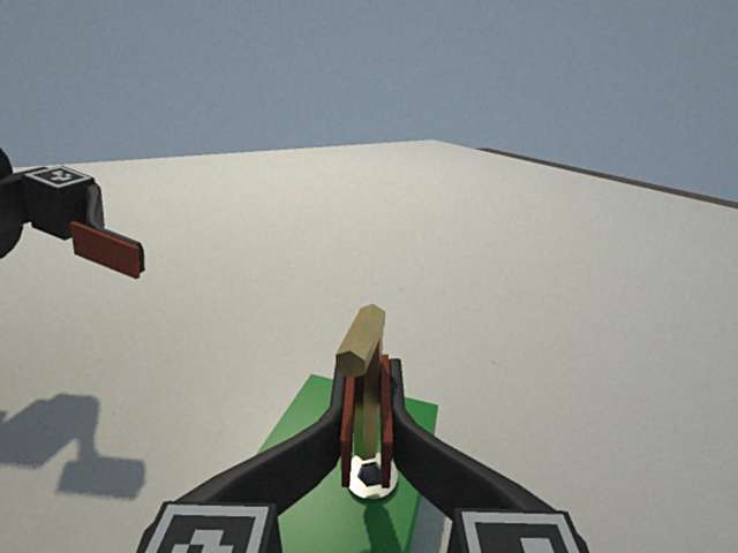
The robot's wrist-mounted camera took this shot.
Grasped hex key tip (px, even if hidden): (366, 451)
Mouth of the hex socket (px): (371, 473)
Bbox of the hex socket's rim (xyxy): [359, 463, 383, 484]
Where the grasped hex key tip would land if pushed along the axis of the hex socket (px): (365, 478)
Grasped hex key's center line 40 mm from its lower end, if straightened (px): (368, 332)
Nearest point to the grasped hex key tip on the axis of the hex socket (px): (372, 447)
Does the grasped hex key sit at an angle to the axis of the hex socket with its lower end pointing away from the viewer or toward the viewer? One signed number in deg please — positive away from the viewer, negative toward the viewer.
0
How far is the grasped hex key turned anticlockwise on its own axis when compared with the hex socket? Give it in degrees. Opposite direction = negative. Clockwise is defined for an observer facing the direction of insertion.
+3
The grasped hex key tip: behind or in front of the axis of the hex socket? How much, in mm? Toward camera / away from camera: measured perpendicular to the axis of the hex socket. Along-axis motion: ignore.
In front, 1 mm
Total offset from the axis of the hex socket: 2 mm
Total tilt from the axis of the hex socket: 0°
